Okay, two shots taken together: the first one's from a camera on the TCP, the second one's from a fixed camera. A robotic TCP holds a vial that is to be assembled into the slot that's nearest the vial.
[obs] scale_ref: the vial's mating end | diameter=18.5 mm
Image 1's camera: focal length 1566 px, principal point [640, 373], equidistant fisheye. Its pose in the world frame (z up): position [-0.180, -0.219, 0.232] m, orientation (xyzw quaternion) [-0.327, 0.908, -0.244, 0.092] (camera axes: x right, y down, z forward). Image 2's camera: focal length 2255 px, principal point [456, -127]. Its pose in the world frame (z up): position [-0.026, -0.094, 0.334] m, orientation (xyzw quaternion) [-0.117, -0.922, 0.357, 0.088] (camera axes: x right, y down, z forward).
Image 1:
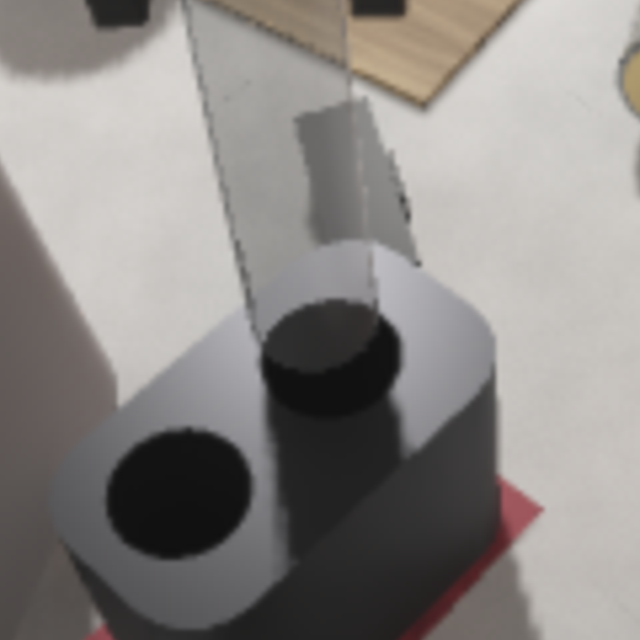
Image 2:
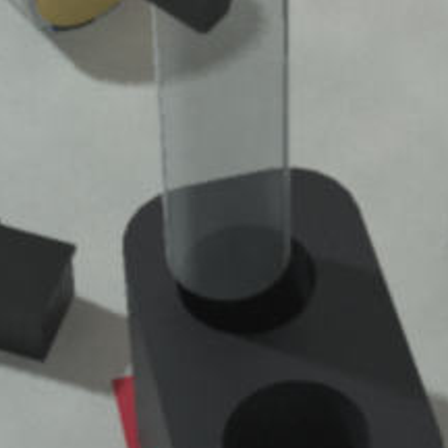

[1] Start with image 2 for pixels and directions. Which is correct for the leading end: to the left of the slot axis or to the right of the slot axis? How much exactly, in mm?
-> left, 2.6 mm

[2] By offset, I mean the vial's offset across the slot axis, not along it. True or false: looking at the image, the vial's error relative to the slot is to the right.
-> False

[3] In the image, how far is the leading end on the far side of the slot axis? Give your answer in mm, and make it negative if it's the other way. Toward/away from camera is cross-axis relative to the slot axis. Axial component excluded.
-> -0.3
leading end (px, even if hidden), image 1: [315, 321]
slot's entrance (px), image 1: [331, 357]
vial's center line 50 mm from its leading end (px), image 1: [273, 69]
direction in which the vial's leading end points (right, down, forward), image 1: [-0.06, 0.57, 0.82]
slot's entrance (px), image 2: [246, 278]
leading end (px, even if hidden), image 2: [228, 254]
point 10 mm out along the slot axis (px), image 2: [245, 236]
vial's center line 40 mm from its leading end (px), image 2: [222, 70]
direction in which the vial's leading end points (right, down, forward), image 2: [-0.05, 0.75, 0.66]
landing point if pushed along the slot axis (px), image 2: [229, 280]
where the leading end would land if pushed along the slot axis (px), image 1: [320, 346]
